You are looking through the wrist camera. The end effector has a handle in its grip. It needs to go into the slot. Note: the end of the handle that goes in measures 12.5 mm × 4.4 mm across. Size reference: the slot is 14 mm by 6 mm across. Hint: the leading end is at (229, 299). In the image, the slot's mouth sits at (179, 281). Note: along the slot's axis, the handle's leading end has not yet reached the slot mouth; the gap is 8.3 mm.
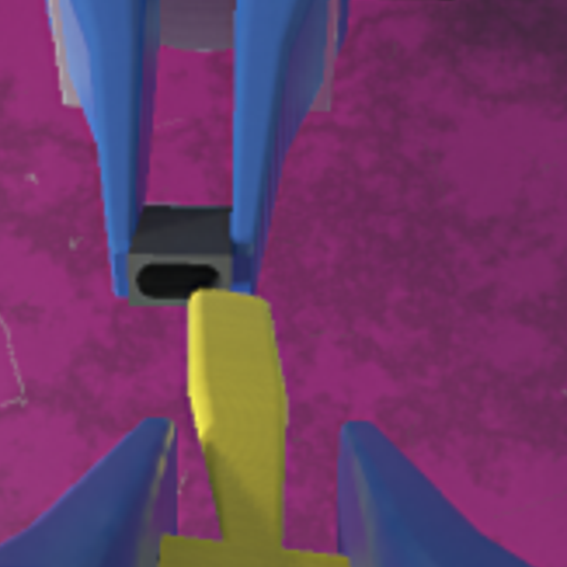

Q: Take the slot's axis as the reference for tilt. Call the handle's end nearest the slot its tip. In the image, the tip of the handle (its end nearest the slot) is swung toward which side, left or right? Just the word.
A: left

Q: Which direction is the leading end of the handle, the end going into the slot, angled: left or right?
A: left
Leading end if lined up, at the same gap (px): (176, 295)
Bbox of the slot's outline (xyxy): [136, 262, 221, 299]
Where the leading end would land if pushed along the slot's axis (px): (230, 285)

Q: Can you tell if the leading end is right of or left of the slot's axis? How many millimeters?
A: Right, 8.3 mm

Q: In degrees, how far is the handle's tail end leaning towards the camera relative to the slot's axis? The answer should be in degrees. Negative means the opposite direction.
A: 0

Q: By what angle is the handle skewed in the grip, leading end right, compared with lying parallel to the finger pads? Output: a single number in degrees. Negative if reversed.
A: -3

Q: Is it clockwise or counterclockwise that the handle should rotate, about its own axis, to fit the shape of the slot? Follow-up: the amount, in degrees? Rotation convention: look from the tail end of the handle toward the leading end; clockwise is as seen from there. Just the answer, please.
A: Counterclockwise, 8°

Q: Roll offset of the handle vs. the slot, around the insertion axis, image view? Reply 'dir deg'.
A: cw 8
